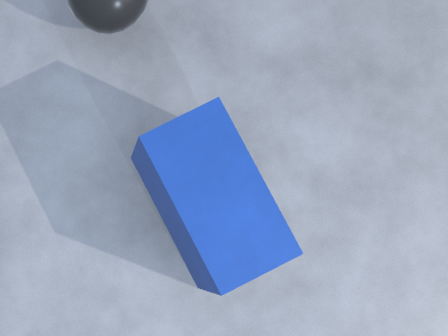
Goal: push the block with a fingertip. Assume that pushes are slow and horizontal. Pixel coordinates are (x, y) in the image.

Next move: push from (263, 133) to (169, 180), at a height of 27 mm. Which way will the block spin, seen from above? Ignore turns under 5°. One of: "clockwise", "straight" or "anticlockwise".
anticlockwise
